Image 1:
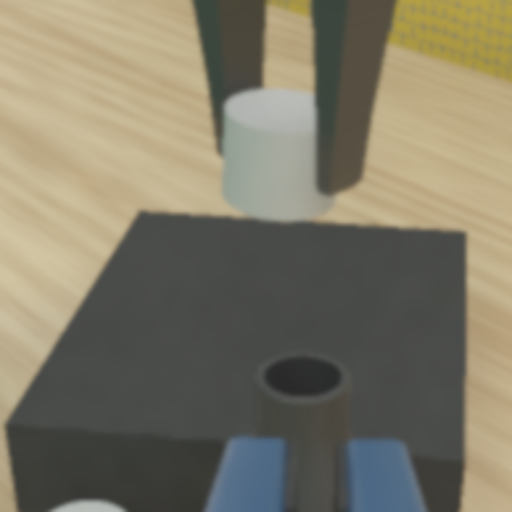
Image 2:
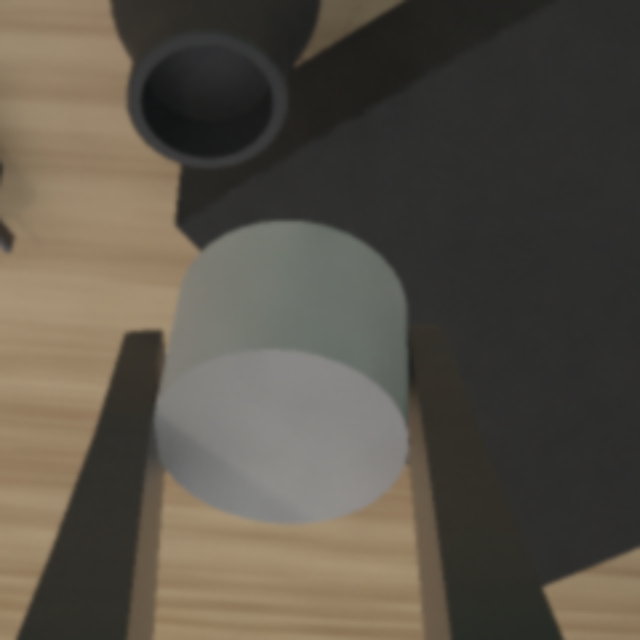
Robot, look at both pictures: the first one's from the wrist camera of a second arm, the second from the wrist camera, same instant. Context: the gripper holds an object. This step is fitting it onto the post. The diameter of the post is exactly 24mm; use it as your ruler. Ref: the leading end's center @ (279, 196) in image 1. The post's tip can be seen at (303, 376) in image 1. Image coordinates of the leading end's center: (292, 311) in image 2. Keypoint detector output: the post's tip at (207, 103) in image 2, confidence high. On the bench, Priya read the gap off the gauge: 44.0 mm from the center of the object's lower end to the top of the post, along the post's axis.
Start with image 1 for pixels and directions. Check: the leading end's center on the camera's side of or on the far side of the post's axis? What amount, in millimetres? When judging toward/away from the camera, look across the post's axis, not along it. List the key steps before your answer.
Image 1: leading end at (279, 196), post at (303, 376)
Image 2: leading end at (292, 311), post at (207, 103)
Let g be the gap along the axis, d the offset away from image 1's camera, and s the offset to the right in image 1
s ≈ -6.1 mm
In image 1 it looks 43.0 mm out along the axis: 0.85 g + 0.52 d + 0.01 s = 43.0
In image 2 it looks 12.0 mm across the axis (right is positive): 0.76 d - 0.65 s = 12.0
Solving: g = 44.2 mm, d = 10.6 mm
Answer: Far side, 10.6 mm
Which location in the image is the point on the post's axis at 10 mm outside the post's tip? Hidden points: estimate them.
(303, 341)
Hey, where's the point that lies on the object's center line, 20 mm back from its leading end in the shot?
(284, 116)
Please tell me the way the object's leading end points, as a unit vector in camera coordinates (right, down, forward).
[-0.08, 0.83, 0.55]
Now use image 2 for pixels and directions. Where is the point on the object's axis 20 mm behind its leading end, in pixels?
(280, 434)
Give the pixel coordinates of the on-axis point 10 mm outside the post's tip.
(204, 138)
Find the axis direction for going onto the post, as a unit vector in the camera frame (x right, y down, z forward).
[0.03, -0.76, 0.65]
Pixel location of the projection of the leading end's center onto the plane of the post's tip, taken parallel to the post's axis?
(286, 122)
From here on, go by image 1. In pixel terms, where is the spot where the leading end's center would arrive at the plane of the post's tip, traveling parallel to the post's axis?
(279, 354)
